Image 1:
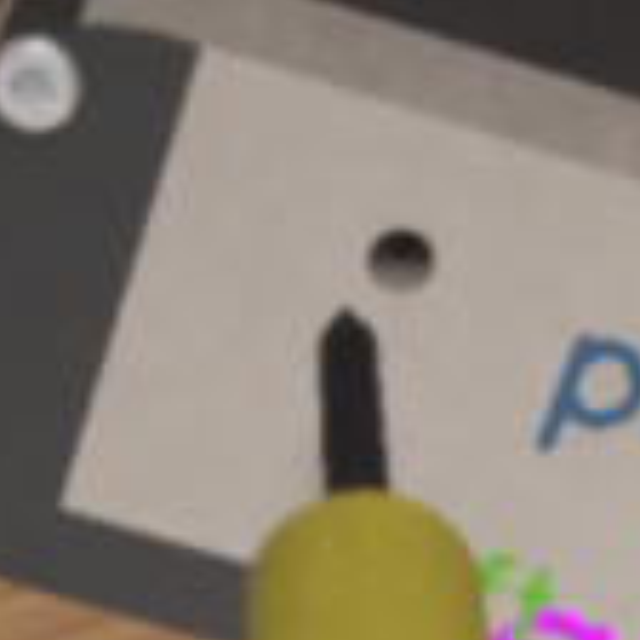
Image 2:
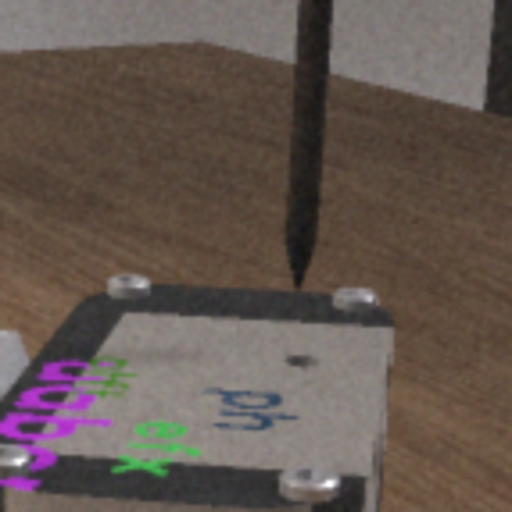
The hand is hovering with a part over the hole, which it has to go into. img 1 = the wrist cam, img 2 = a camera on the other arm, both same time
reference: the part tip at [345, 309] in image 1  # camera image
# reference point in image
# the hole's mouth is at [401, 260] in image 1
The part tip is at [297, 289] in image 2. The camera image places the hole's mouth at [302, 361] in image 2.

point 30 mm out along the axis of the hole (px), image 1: [398, 461]
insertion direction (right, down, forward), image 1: [0.05, -0.46, 0.89]
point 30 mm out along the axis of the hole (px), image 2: [316, 99]
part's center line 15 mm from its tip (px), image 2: [305, 161]
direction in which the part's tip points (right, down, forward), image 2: [-0.02, 0.86, 0.50]
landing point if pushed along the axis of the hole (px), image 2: [294, 352]
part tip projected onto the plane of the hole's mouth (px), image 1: [347, 263]
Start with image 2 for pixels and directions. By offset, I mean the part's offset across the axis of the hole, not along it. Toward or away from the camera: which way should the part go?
Toward the camera
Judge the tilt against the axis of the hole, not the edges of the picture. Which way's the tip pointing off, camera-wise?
Away from the camera.
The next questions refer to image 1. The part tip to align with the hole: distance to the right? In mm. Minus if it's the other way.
+3.5
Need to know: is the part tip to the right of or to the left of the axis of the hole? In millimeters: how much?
3.5 mm left
